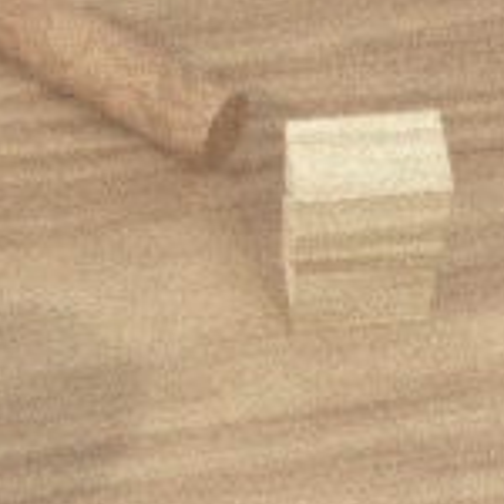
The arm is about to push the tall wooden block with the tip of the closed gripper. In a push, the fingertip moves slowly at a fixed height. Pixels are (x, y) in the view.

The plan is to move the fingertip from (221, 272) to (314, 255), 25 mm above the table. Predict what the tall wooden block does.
It slides along with almost no turn.
